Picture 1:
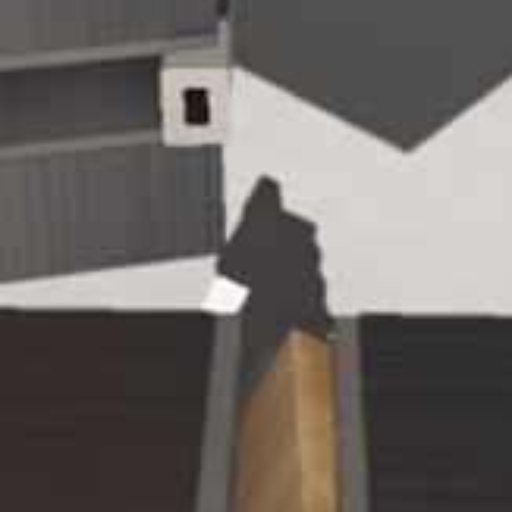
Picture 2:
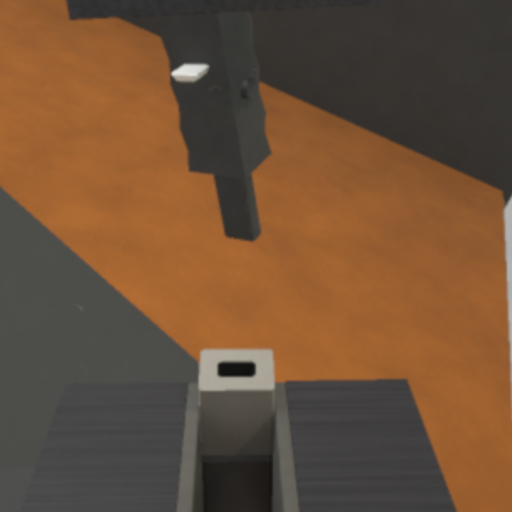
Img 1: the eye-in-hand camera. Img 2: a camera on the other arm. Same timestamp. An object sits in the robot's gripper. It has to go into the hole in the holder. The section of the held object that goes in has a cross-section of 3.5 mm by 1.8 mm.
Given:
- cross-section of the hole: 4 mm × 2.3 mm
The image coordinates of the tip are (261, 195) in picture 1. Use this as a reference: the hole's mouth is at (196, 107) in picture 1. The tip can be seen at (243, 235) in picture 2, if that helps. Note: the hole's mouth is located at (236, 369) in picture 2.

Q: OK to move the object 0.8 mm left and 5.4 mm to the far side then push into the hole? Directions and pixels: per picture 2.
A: No. That move goes the wrong way. Tilt the object's rear end 8 deg right, pivoting on its tip. Turn it 29 deg counterclockwise, as seen from its rear end. Move the object 0.8 mm left and 5.4 mm to the near side. Then guide it straight in.
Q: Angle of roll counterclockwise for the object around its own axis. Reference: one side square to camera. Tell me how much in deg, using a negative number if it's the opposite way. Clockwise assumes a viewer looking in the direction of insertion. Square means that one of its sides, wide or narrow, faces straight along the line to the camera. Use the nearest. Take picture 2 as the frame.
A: -34
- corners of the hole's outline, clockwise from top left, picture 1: (182, 87), (209, 86), (210, 126), (184, 127)
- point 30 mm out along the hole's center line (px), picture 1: (184, 335)
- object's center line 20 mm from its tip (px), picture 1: (273, 330)
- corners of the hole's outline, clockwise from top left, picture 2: (217, 361), (255, 361), (256, 377), (216, 377)
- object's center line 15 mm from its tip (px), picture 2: (218, 95)
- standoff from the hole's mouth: 12.8 mm
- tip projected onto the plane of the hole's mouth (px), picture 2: (243, 333)
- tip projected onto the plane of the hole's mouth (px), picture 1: (258, 112)
